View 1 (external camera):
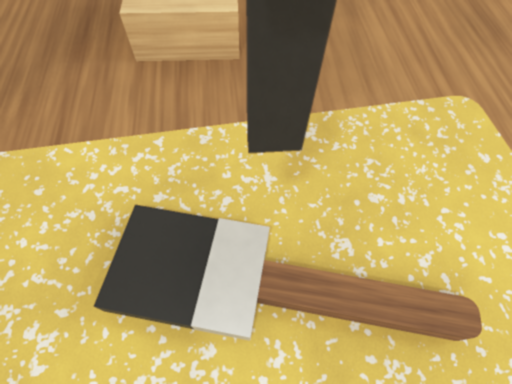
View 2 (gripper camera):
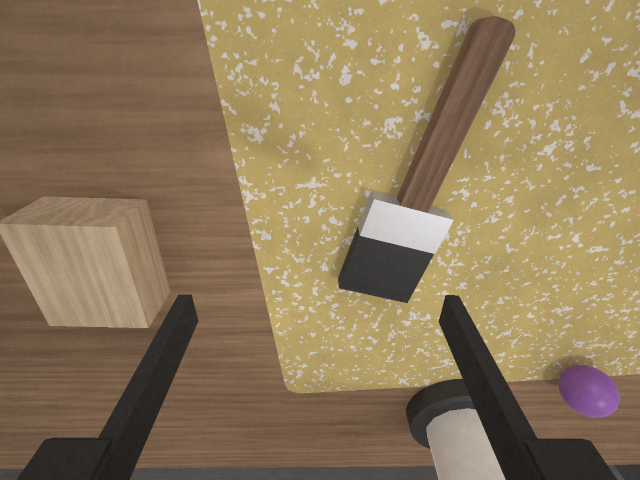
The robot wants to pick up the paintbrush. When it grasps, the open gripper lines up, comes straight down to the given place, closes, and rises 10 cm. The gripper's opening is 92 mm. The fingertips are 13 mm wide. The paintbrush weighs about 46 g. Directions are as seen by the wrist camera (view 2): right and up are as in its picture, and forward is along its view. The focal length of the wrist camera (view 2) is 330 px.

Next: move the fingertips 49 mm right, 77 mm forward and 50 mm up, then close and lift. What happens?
It's held firmly, and lifts cleanly.

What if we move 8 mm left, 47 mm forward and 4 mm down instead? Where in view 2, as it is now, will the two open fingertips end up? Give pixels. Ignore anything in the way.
(214, 295) and (392, 296)

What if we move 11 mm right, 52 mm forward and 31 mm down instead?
(252, 345) and (425, 345)

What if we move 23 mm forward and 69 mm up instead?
(215, 140) and (422, 141)

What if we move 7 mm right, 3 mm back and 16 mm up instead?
(212, 266) and (464, 266)

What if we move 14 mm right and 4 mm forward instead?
(236, 305) and (473, 305)

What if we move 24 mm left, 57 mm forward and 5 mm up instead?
(190, 276) and (358, 276)

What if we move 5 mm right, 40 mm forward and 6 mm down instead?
(237, 303) and (422, 304)

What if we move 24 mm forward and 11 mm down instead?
(216, 321) and (421, 322)
